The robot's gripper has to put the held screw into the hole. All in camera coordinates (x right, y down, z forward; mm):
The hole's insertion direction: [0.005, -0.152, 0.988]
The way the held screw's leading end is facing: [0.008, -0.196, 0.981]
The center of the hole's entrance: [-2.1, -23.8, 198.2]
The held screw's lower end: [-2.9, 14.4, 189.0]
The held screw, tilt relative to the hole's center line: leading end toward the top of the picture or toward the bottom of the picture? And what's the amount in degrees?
Up, 3°

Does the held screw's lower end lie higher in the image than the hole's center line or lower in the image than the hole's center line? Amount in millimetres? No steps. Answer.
Lower, 36.4 mm

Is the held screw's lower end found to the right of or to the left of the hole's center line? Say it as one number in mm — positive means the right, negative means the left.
-0.8
